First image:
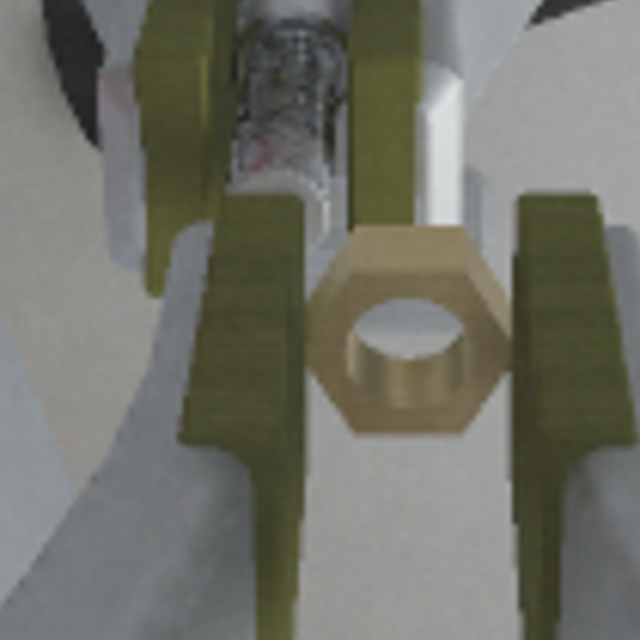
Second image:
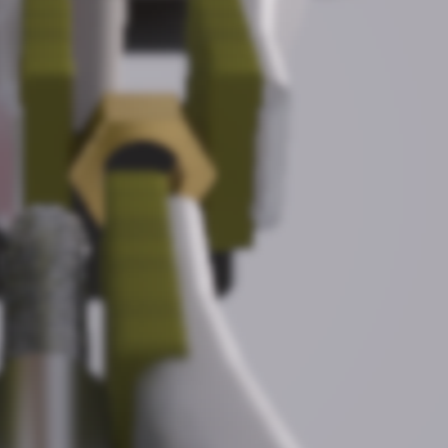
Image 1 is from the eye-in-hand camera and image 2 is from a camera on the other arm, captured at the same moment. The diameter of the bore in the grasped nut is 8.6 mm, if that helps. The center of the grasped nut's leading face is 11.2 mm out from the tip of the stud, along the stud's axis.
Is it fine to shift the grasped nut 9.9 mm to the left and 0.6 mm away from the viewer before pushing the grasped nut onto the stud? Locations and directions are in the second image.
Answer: Yes. It's already straight, so go ahead.
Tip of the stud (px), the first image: (275, 217)
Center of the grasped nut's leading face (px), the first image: (408, 305)
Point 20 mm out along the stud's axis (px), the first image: (259, 353)
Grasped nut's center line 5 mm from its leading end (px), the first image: (408, 341)
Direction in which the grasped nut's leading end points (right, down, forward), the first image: [-0.01, -0.46, 0.89]
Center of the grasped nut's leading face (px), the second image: (142, 177)
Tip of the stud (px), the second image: (44, 240)
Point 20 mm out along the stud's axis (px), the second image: (44, 150)
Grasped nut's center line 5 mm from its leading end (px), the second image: (140, 155)
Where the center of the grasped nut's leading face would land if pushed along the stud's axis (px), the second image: (148, 229)
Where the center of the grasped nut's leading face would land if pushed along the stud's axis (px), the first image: (409, 232)

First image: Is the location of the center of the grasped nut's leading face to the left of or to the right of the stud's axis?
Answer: Right

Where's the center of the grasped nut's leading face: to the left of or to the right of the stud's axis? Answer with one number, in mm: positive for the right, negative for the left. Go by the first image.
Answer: 9.9
